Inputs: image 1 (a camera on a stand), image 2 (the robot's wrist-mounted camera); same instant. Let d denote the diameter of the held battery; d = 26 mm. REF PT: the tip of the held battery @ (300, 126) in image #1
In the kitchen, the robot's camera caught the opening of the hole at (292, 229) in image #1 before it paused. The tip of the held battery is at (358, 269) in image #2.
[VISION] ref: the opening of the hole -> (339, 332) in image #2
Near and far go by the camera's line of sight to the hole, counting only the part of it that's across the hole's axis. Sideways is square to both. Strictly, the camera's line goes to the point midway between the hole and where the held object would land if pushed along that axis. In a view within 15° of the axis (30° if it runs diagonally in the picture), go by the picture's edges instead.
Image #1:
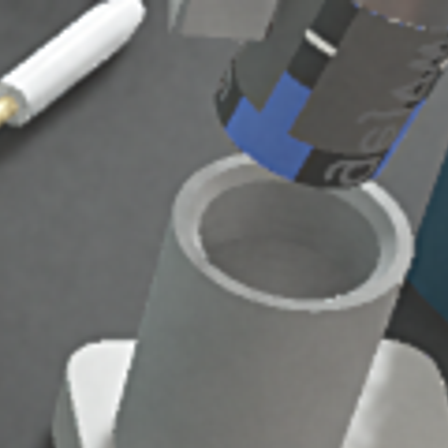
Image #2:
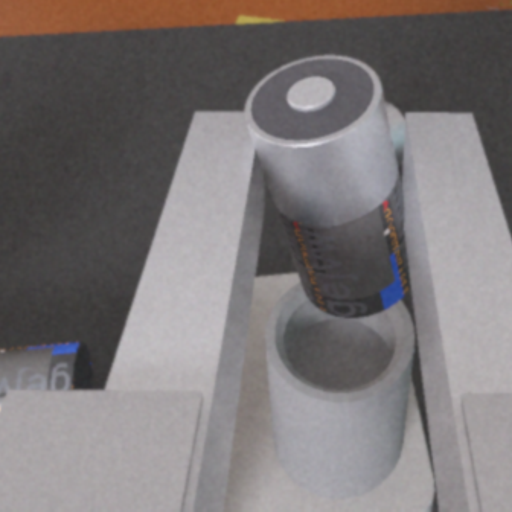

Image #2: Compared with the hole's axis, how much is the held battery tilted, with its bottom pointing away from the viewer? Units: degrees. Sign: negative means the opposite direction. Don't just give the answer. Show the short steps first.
If it were straight, the held battery would be seen about 39° from end-on
It's seen about 40° from end-on
Its upper end leans 40 - 39 = 1° away from the viewer, so its bottom points toward the viewer
Final answer: -1
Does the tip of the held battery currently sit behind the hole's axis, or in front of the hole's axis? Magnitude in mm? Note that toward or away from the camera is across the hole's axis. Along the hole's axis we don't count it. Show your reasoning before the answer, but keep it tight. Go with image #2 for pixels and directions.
Image #2: bottom at (358, 269), hole at (339, 332)
Image #1: bottom at (300, 126), hole at (292, 229)
Let g be the gap along the axis, d the offset away from image #2's camera, and s the offset to the right in image #2
s ≈ 3.9 mm
In image #2 it looks 13.4 mm out along the axis: 0.57 g + 0.82 d - 0.01 s = 13.4
In image #1 it looks 13.9 mm out along the axis: 0.78 g - 0.61 d - 0.14 s = 13.9
Solving: g = 20.3 mm, d = 2.3 mm
Final answer: Behind, 2.3 mm
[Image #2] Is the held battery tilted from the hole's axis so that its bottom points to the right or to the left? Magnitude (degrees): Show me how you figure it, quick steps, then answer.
Bottom at (358, 269)
50 mm back along its center line: (312, 96)
If it were straight, that would be at (365, 95)
The difference has a component of 53.0 px to the left
At about 5.4 px/mm, that's 53.0 / 5.4 = 9.8 mm
Its upper end leans asin(9.8 / 50) = 11° that way, so its bottom points to the right
Final answer: Right, 11°
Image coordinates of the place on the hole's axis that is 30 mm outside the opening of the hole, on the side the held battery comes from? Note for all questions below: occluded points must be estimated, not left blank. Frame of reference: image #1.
(345, 64)
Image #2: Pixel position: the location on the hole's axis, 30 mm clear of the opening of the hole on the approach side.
(341, 248)
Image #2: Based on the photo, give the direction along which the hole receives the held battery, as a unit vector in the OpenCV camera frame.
[0.00, 0.80, 0.60]
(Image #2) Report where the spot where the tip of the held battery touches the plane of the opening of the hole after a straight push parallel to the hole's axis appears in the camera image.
(356, 324)
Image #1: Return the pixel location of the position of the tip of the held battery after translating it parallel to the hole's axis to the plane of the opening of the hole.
(265, 236)
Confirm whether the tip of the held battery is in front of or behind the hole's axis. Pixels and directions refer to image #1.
In front
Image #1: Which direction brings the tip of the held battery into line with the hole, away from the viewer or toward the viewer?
Away
